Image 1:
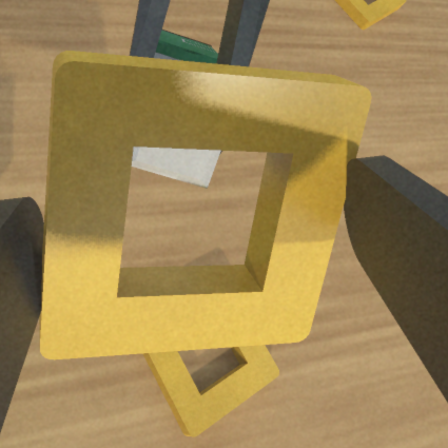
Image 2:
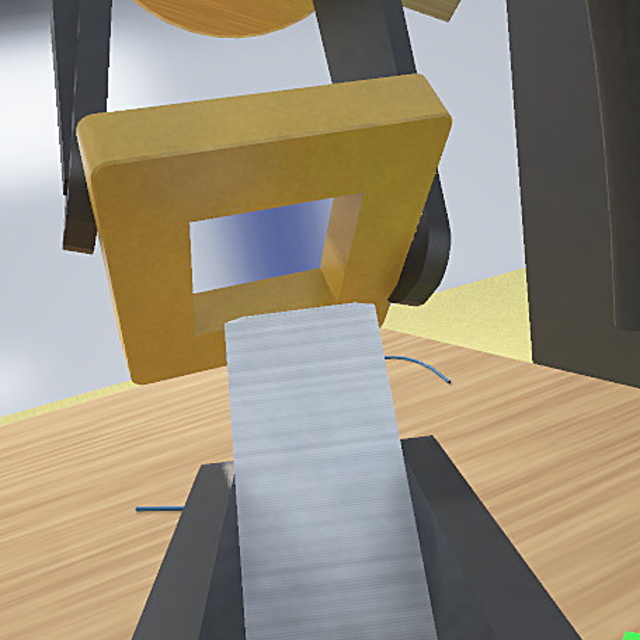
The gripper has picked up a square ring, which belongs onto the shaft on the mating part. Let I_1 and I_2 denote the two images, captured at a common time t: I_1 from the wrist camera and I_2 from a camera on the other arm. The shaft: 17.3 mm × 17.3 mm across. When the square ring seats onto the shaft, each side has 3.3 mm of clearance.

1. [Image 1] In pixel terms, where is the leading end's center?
(189, 202)
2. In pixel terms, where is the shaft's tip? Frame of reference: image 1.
(179, 138)
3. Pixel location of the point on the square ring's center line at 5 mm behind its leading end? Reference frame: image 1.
(198, 216)
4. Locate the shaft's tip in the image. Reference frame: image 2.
(302, 340)
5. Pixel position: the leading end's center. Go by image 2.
(273, 269)
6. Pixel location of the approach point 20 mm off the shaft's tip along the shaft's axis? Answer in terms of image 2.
(287, 219)
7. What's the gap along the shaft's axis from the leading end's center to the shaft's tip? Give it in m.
0.016 m
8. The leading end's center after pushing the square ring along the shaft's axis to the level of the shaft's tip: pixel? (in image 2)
(284, 365)
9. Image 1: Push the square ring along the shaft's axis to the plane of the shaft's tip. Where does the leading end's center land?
(184, 169)
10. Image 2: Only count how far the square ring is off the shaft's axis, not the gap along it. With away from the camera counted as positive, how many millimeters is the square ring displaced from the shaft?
6 mm
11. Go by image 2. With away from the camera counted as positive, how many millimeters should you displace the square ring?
-6 mm
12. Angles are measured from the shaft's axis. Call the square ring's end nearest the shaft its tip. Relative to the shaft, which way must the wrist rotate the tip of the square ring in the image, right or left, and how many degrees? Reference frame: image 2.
Left, 14 degrees
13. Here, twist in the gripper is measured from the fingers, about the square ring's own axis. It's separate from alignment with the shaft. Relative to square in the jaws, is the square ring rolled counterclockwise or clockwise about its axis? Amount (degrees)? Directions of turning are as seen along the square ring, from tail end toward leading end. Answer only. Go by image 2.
Clockwise, 15°
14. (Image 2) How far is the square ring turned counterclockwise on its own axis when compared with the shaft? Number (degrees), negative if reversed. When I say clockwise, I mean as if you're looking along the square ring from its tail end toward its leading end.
11
